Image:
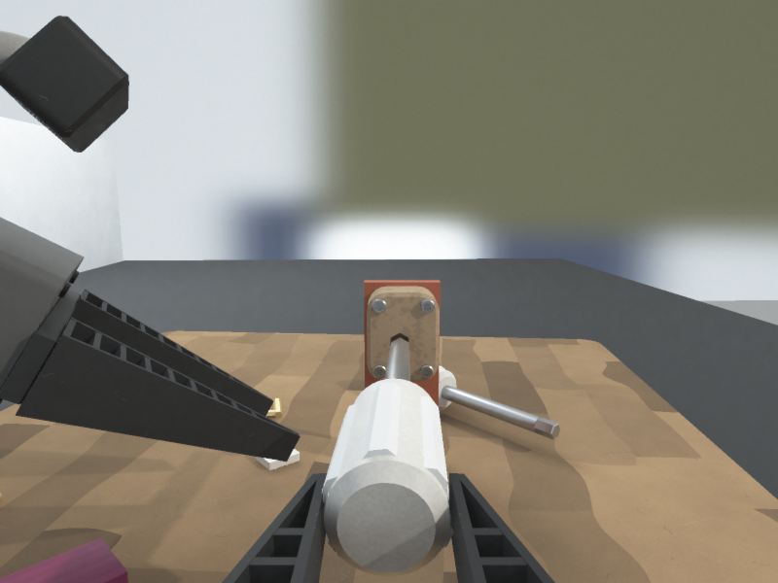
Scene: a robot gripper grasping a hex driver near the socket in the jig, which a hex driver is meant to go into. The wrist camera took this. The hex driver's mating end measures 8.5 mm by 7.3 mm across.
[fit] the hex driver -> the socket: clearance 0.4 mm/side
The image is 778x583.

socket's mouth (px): [399, 343]
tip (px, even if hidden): [400, 346]
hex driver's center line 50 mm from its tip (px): [396, 387]
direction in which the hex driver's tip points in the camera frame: [0.04, -0.17, 0.98]
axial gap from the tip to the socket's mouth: 7.4 mm
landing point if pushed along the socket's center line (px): [399, 342]
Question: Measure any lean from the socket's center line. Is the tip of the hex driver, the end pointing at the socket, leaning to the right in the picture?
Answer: Yes
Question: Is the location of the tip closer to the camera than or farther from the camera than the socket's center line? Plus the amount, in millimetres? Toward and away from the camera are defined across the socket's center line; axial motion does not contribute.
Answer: closer, 0.3 mm
